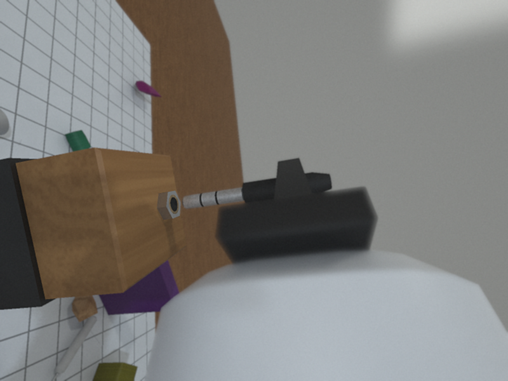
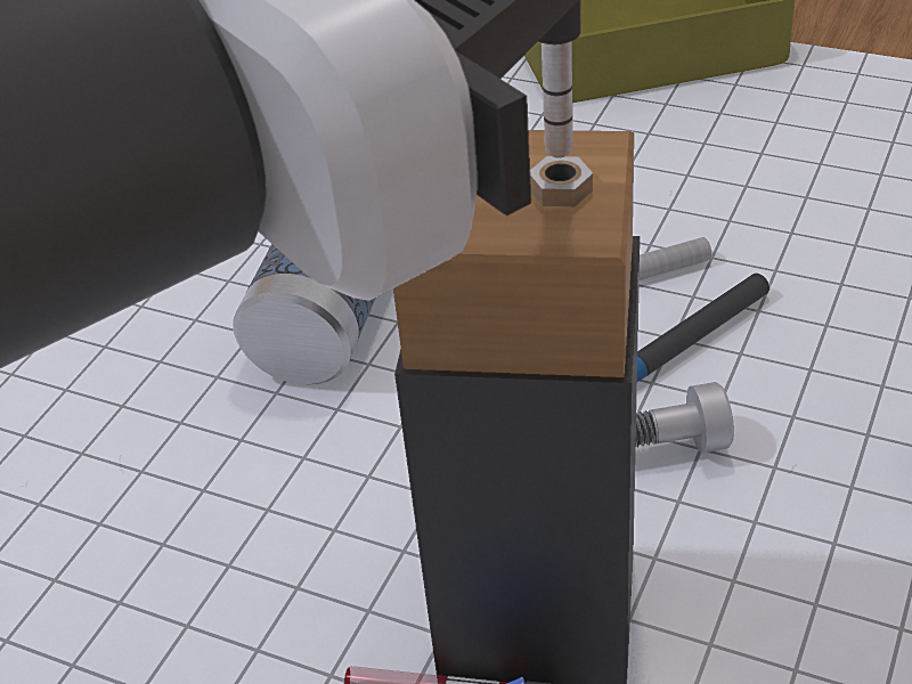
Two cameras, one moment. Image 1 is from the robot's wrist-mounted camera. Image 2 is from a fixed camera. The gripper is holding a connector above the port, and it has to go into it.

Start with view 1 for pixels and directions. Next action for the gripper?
It's lined up and straight, so push it straight in.
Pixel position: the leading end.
(184, 202)
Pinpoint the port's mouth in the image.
(174, 204)
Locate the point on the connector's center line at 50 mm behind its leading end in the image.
(288, 187)
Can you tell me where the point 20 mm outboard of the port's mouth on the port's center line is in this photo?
(213, 198)
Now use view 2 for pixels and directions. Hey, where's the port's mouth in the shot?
(560, 172)
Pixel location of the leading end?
(559, 152)
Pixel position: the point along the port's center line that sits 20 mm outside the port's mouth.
(558, 96)
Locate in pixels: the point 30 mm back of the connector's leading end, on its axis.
(556, 32)
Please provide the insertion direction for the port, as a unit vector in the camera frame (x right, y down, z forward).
[0.07, 0.74, 0.66]
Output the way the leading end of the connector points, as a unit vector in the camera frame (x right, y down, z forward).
[0.07, 0.74, 0.67]
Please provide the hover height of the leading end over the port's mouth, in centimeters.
0.5 cm
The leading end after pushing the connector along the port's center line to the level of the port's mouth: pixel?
(559, 172)
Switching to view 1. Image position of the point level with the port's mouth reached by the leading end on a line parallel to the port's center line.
(173, 204)
